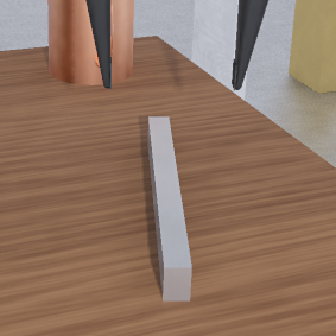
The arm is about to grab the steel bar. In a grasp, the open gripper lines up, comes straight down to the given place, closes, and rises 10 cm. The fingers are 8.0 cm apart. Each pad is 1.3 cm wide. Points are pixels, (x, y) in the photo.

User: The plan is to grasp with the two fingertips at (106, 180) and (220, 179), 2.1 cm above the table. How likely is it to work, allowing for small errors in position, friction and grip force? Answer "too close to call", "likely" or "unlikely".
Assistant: too close to call
